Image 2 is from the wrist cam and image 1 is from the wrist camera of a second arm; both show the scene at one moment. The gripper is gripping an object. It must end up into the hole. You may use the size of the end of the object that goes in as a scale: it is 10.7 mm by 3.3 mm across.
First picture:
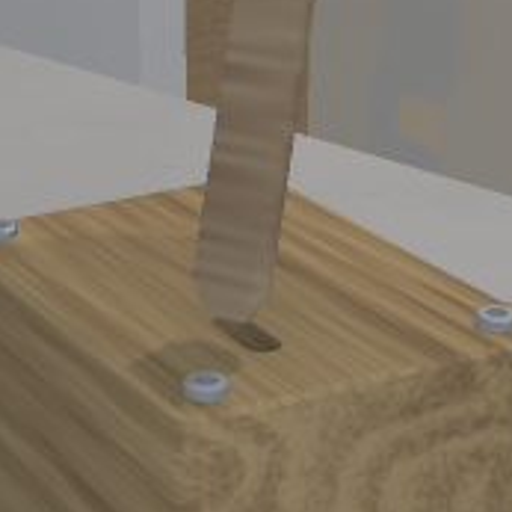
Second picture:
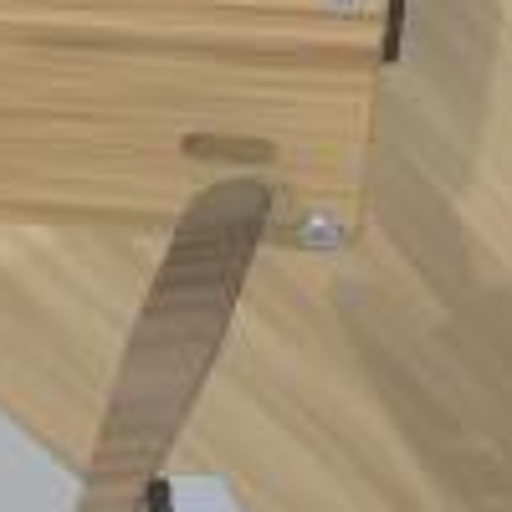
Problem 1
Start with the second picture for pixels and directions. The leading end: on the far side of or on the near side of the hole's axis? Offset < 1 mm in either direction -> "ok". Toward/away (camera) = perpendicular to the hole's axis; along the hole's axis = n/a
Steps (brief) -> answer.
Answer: The second picture: leading end at (236, 186), hole at (229, 148)
The first picture: leading end at (226, 317), hole at (246, 333)
Let g be the gap along the axis, d the offset away from the second picture's camera, and s the offset to the right in the second picture
s ≈ 1.3 mm
In the second picture it looks 4.5 mm out along the axis: 0.68 g + 0.73 d = 4.5
In the first picture it looks 1.8 mm out along the axis: 0.92 g - 0.19 d - 0.35 s = 1.8
Solving: g = 3.1 mm, d = 3.3 mm
Final answer: far side
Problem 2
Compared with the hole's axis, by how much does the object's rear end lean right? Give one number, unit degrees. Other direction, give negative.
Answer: -8
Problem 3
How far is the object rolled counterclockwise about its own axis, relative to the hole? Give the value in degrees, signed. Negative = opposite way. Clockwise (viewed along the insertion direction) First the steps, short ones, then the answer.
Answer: Across its leading end, its midline runs from (212, 190) to (261, 183)
Matched to the hole, that would run from (211, 182) to (262, 191)
So it's rolled about 20° counterclockwise
Final answer: 20
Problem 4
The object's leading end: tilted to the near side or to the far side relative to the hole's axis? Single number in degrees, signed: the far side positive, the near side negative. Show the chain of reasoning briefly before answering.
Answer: If it were straight, the object would be seen about 44° from end-on
It's seen about 30° from end-on
Its rear end leans 44 - 30 = 14° to the near side, so its leading end points to the far side
Final answer: 14
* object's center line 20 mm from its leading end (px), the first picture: (252, 145)
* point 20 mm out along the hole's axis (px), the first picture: (245, 170)
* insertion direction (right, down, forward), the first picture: [0.03, 0.95, 0.31]
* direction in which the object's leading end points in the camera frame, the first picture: [-0.14, 0.99, 0.07]
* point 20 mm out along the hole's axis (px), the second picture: (218, 266)
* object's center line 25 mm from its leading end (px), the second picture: (194, 291)
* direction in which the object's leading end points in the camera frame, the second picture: [0.28, -0.32, 0.91]
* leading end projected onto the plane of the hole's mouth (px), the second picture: (237, 169)
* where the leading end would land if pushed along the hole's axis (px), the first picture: (226, 342)
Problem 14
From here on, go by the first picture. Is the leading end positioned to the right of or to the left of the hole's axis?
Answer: left
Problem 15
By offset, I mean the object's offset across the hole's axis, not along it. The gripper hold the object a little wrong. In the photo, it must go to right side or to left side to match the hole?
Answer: Right side
